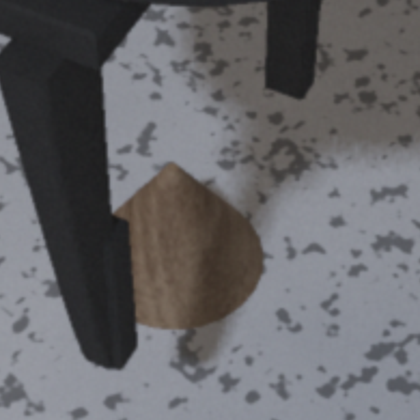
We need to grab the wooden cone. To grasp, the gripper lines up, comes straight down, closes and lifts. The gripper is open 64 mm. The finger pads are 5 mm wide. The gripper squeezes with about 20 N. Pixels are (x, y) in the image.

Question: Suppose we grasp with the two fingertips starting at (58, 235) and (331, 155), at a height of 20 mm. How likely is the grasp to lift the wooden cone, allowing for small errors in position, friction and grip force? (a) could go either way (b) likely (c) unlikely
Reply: a
